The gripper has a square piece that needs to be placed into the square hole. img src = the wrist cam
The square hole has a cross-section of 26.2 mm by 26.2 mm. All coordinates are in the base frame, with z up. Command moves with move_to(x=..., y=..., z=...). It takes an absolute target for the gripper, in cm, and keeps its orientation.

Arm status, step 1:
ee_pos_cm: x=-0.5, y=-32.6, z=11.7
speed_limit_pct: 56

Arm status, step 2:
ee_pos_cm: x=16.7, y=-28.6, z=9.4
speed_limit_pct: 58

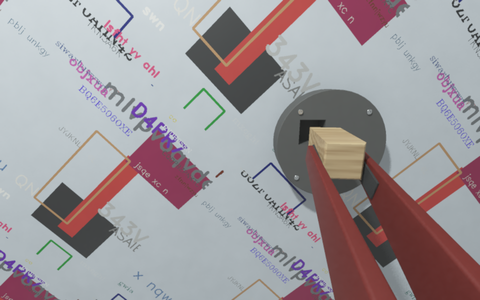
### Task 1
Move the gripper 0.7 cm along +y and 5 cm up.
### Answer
move_to(x=16.7, y=-27.9, z=14.4)
